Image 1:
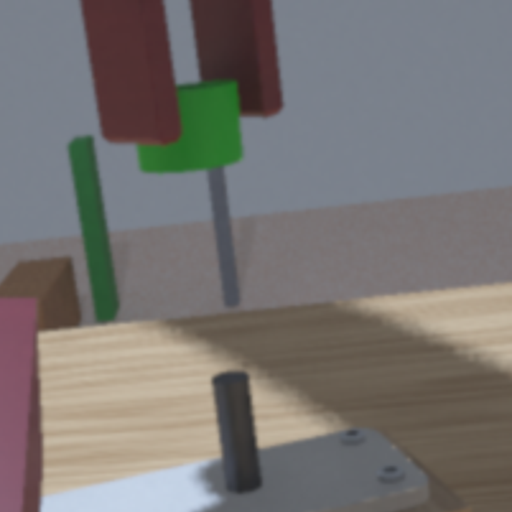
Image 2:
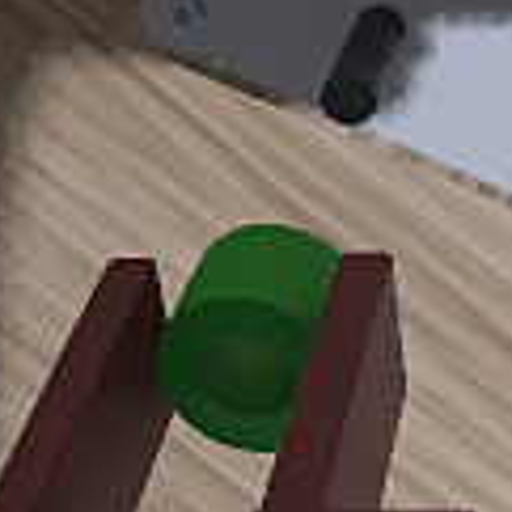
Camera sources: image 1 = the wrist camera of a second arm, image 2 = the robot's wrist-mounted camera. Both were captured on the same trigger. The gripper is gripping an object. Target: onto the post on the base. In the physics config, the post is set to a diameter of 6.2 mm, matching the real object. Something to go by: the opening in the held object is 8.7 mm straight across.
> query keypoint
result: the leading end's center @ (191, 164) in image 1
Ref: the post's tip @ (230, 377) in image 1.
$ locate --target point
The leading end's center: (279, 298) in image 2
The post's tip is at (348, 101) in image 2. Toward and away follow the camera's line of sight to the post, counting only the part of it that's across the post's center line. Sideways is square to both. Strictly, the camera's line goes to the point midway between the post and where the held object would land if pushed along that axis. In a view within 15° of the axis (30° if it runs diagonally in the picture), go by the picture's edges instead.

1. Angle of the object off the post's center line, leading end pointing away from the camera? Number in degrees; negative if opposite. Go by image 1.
-2
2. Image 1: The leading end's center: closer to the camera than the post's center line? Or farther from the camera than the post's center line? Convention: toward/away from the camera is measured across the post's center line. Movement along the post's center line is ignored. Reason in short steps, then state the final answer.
Image 1: leading end at (191, 164), post at (230, 377)
Image 2: leading end at (279, 298), post at (348, 101)
Let g be the gap along the axis, d the offset away from image 1's camera, and s the offset to the right in image 1
s ≈ -1.7 mm
In image 1 it looks 33.4 mm out along the axis: 0.94 g + 0.34 d = 33.4
In image 2 it looks 18.7 mm out along the axis: 0.48 g + 0.85 d - 0.2 s = 18.7
Solving: g = 34.8 mm, d = 1.9 mm
Answer: Farther
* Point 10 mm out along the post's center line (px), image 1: (222, 318)
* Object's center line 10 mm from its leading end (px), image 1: (184, 99)
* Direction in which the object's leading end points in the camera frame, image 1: [0.11, 0.96, 0.27]
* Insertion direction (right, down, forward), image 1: [0.13, 0.95, 0.30]
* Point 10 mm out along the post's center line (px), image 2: (329, 144)
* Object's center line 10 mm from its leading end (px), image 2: (251, 365)
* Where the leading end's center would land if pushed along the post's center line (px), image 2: (350, 122)
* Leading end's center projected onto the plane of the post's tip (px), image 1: (219, 374)
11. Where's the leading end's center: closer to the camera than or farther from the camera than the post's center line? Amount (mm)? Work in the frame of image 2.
2.3 mm farther
